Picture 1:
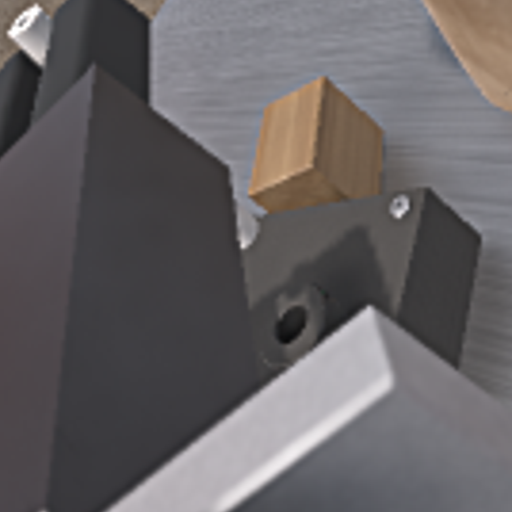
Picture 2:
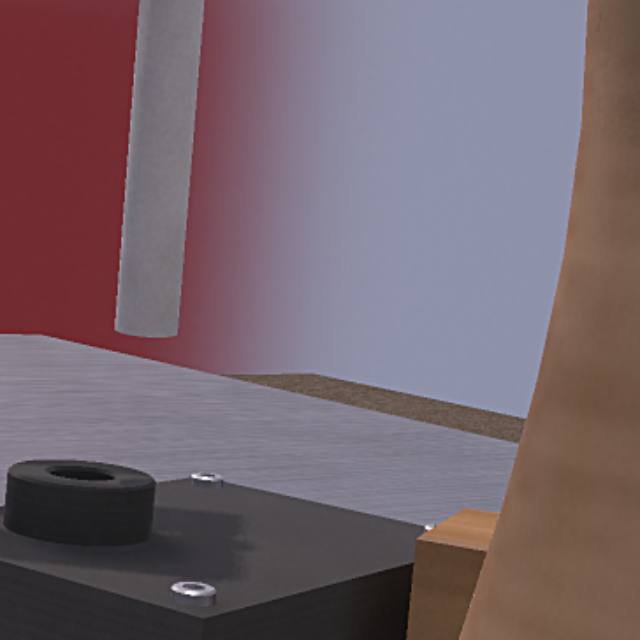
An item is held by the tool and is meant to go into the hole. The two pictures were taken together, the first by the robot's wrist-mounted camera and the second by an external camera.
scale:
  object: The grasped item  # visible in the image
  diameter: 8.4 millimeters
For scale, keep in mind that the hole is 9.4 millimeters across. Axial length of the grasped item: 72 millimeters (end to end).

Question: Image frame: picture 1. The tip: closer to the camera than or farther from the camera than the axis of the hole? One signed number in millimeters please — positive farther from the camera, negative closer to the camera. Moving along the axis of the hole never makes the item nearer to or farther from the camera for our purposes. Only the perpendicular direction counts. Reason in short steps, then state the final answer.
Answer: Picture 1: tip at [244, 234], hole at [290, 322]
Picture 2: tip at [146, 331], hole at [82, 473]
Let g be the gap along the axis, d the offset away from picture 1's camera, and s the offset downward in picture 1
s ≈ -9.0 mm
In picture 1 it looks 18.8 mm out along the axis: 0.81 g + 0.59 d + 0.01 s = 18.8
In picture 2 it looks 6.8 mm across the axis (right is positive): 0.92 d - 0.4 s = 6.8
Solving: g = 20.8 mm, d = 3.5 mm
So: 3.5
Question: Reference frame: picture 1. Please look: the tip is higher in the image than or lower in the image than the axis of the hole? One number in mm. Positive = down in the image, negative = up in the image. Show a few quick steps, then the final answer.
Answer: Tip at [244, 234], hole at [290, 322]
Gap along the axis ≈ 20.9 mm
Pushed straight in, it lands at [305, 283]
Its miss has a component of 39.9 px up in the image
Scale that way ≈ 4.43 px/mm
Offset = 39.9 / 4.43 = 9.0 mm
So: -9.0
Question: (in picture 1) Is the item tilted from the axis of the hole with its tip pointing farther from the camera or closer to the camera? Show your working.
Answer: If it were straight, the item would be seen about 59° from end-on
It's seen about 56° from end-on
Its tail end leans 59 - 56 = 3° closer to the camera, so its tip points farther from the camera
So: Farther
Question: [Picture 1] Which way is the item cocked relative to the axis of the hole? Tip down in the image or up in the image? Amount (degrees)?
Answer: Down, 4 degrees
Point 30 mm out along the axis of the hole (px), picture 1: [198, 250]
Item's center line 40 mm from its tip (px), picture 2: [169, 29]
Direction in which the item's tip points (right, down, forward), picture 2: [-0.07, 0.99, 0.13]
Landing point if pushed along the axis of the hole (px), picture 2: [132, 486]
